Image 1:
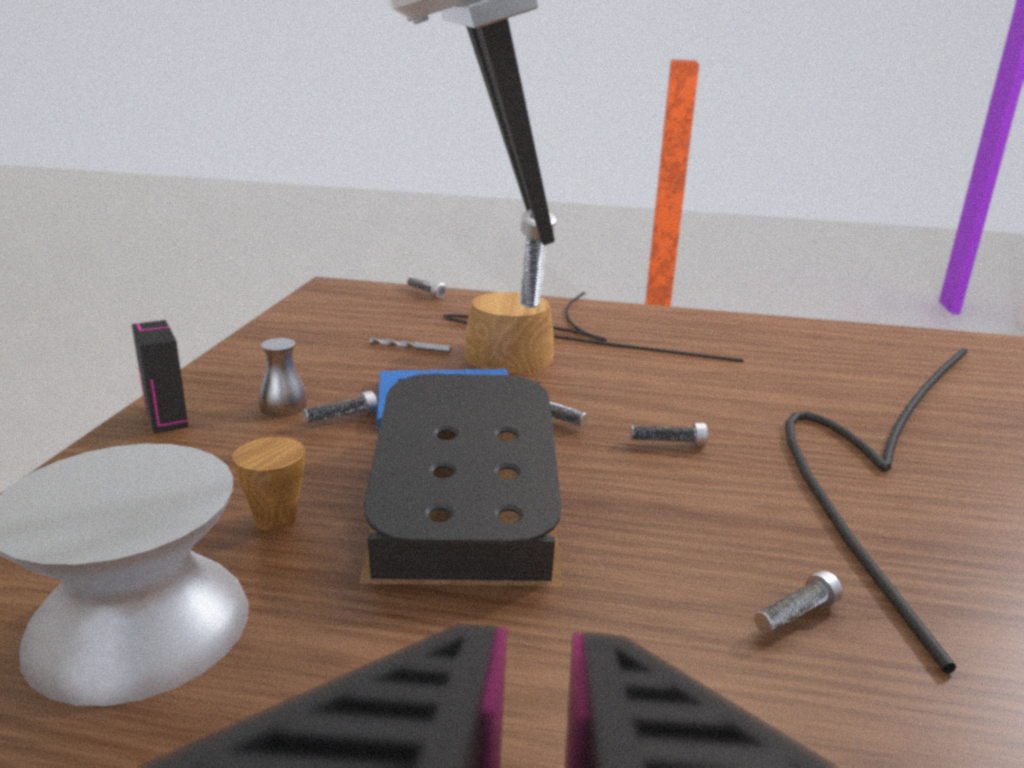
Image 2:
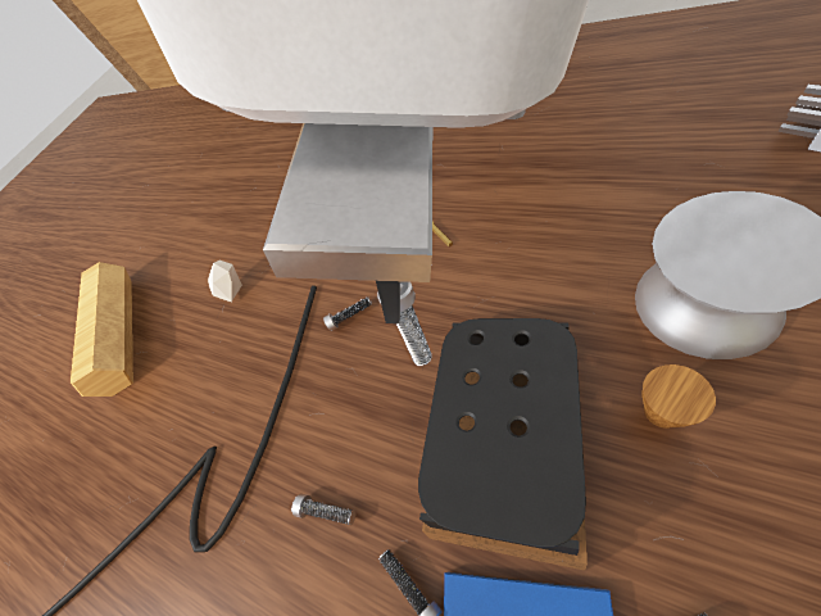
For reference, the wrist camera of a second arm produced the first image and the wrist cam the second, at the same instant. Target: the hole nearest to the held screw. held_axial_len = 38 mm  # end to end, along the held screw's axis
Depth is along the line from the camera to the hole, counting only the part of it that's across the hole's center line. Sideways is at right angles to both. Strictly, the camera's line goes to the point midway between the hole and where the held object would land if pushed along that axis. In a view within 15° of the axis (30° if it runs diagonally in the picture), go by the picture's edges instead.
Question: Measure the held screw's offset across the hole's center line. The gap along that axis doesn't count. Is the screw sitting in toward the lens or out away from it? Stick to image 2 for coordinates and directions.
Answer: out
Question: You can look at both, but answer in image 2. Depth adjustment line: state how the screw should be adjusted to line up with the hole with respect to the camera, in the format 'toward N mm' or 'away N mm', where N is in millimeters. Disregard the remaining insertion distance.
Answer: toward 4.1 mm
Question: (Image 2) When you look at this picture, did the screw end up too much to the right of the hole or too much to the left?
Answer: left
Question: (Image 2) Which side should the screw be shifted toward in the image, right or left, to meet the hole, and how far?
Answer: Right, 5.3 mm
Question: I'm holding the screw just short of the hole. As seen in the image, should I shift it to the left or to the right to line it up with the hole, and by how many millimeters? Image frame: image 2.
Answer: To the right, 5.3 mm
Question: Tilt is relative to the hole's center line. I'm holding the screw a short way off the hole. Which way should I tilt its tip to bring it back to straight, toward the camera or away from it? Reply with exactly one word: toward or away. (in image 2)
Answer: away
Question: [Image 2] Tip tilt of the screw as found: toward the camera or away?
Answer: As found, the tip is tilted 8° toward the camera.
